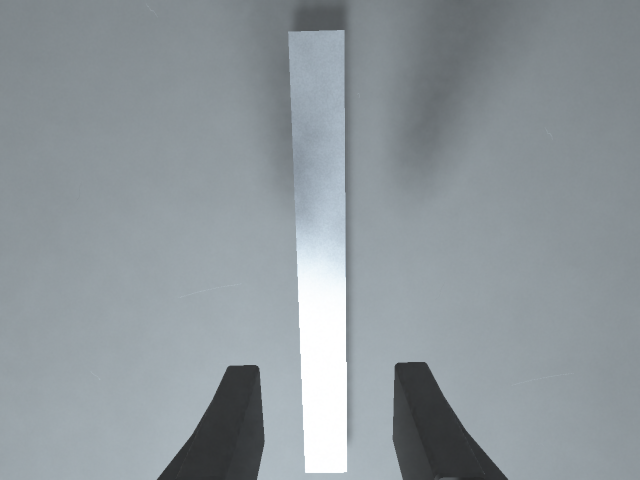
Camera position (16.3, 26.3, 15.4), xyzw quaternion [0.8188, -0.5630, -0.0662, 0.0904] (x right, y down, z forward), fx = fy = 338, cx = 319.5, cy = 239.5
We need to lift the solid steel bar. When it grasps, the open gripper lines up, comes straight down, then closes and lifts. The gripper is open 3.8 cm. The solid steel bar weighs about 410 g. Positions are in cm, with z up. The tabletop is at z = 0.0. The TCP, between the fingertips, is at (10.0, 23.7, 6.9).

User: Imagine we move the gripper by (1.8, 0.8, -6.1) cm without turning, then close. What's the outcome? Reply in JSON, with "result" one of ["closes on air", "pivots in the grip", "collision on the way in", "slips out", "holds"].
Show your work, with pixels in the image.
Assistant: Open fingertips: (282, 273) and (366, 271)
Their height above the table: 0.8 cm
Way in: clear.
The fingers overlap it by 0.5 cm from their tips.
Width at the pads: 2.0 cm
Once gripped, the pads press on it head-on.
Weight: about 410 g
Center of mass: (321, 280), 0.4 cm horizontally from the middle of where it's gripped
The pads can hold that.
Answer: {"result": "holds"}

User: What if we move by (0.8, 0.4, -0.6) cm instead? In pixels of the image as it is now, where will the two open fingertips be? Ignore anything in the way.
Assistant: (260, 366) and (385, 364)
